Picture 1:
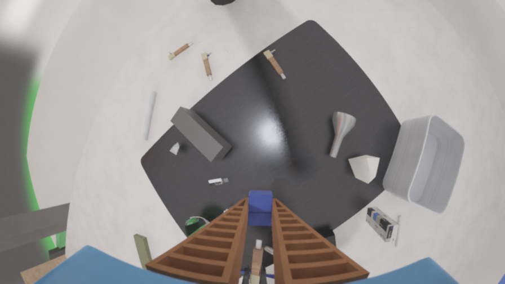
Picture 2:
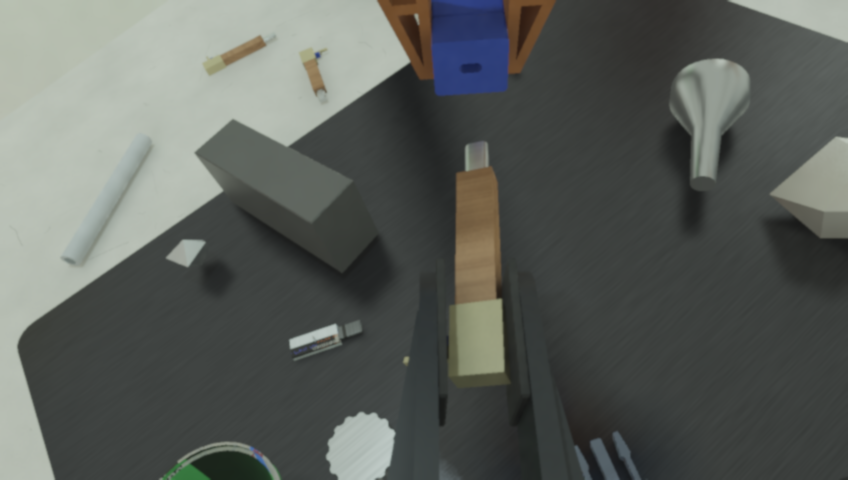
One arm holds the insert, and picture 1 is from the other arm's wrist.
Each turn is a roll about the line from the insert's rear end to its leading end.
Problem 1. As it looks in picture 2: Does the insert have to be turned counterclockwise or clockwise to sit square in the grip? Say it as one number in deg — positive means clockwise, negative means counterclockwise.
19
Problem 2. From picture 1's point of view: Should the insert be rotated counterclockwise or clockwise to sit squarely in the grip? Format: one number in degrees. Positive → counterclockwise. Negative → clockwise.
19
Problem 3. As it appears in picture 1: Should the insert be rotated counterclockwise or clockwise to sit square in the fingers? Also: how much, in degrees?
Counterclockwise, 19°
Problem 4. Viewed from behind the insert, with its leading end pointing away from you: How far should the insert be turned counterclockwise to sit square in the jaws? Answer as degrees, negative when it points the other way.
-19
